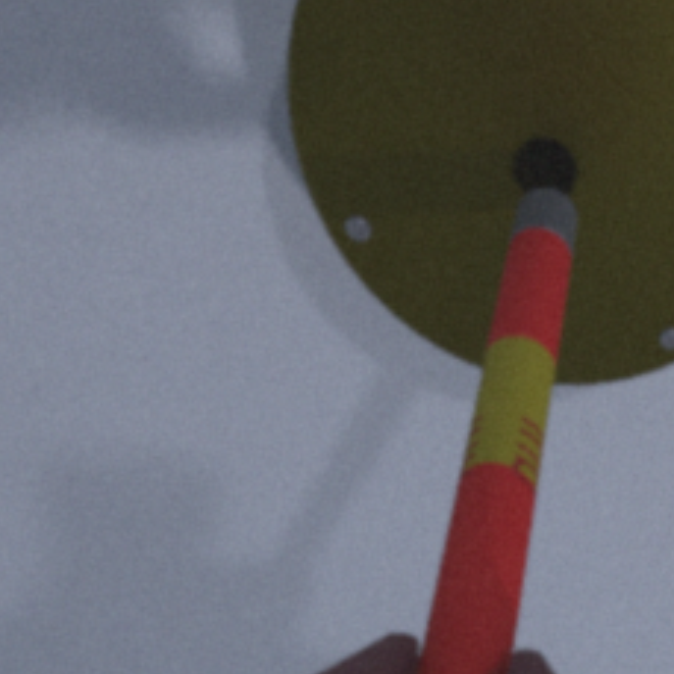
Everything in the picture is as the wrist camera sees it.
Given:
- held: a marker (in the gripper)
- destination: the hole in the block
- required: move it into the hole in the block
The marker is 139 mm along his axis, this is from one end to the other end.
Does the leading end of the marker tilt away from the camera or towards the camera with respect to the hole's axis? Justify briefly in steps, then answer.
If it were straight, the marker would be seen about 25° from end-on
It's seen about 32° from end-on
Its back end leans 32 - 25 = 7° away from the camera, so its leading end points towards the camera
Answer: Towards

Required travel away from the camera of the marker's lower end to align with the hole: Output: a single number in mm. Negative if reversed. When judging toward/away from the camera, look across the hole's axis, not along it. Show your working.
Leading end at (547, 214), hole at (544, 172)
Gap along the axis ≈ 12.5 mm
Pushed straight in, it lands at (550, 185)
Its miss has a component of 11.5 px away from the camera
Scale that way ≈ 5.1 px/mm
Offset = 11.5 / 5.1 = 2.3 mm
Answer: -2.3

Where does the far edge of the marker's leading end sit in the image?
(545, 236)

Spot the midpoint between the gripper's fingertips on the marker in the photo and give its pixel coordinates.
(465, 660)

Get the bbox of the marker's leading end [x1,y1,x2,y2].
[523, 190, 572, 236]

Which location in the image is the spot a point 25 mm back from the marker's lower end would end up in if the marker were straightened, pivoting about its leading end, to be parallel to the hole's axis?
(540, 279)
